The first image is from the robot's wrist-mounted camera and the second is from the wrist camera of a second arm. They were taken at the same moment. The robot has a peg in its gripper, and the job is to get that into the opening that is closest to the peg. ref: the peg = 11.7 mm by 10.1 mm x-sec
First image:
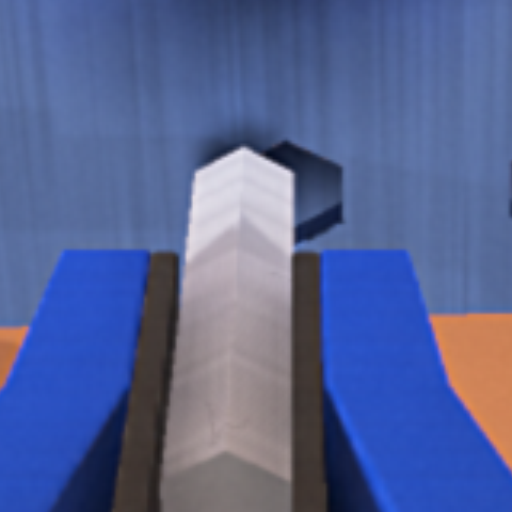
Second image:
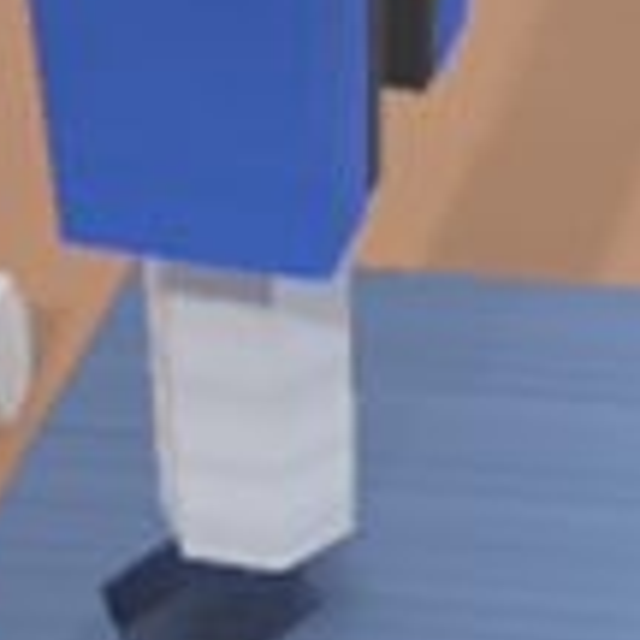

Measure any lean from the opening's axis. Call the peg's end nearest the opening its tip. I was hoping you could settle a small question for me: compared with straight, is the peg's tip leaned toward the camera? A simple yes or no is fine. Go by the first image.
No

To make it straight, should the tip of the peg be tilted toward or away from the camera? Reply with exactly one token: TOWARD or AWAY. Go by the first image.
TOWARD

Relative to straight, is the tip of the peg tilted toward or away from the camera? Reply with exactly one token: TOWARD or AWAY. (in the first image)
AWAY

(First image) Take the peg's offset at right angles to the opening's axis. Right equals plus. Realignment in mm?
5 mm

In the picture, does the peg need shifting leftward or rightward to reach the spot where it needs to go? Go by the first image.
It needs shifting rightward.

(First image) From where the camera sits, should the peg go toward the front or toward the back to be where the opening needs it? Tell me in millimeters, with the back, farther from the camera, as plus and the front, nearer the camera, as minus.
+2 mm
